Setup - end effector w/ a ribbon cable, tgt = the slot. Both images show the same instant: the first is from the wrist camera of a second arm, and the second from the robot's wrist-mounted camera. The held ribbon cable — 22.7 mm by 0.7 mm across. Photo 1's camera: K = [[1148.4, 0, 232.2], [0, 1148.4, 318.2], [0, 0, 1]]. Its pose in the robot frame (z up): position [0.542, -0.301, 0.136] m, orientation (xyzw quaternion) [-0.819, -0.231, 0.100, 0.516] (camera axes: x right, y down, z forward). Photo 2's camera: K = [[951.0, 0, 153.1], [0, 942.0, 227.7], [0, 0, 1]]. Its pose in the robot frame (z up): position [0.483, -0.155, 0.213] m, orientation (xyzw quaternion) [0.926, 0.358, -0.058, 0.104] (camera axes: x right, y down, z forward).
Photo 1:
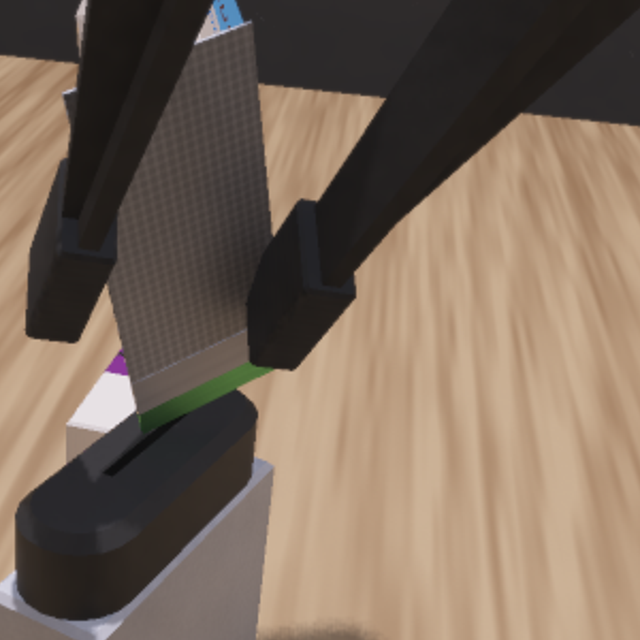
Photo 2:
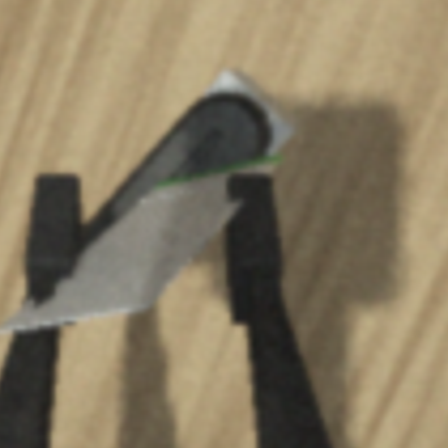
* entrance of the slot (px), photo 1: [156, 432]
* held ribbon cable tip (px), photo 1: [214, 397]
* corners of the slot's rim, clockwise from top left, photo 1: [101, 471], [195, 395], [204, 398], [112, 475]
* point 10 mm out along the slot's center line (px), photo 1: [159, 368]
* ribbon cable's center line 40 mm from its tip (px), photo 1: [177, 165]
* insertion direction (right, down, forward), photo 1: [-0.07, 0.89, 0.45]
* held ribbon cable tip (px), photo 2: [220, 169]
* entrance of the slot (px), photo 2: [173, 182]
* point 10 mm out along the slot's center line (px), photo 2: [163, 189]
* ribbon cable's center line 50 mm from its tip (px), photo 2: [85, 303]
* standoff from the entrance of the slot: 4 mm
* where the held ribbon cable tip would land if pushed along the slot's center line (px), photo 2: [222, 168]
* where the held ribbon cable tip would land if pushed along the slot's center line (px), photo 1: [213, 418]
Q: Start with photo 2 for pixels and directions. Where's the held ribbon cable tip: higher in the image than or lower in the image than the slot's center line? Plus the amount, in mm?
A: higher, 3 mm
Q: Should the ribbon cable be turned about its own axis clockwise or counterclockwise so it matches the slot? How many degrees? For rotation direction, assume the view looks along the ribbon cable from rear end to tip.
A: counterclockwise, 32°
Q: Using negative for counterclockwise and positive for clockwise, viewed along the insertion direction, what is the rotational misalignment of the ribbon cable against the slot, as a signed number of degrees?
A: +32°
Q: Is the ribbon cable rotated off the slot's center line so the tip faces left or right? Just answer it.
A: right
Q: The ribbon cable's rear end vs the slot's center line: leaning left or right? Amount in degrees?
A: left, 13°
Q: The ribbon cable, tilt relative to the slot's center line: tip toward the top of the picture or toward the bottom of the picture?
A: up
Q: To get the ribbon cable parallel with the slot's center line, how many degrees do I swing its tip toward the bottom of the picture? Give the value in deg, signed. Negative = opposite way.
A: 15
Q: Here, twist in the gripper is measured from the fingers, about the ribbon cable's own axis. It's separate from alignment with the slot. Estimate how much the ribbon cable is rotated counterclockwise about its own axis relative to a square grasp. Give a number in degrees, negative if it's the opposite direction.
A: 22
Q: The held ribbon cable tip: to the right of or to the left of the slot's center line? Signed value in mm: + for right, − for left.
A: 9
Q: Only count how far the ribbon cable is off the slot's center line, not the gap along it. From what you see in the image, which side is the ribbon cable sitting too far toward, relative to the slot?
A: The right
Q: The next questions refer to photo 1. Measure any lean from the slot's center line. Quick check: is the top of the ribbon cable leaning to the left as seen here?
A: Yes.
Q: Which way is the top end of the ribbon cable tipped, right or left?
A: It's tipped left.
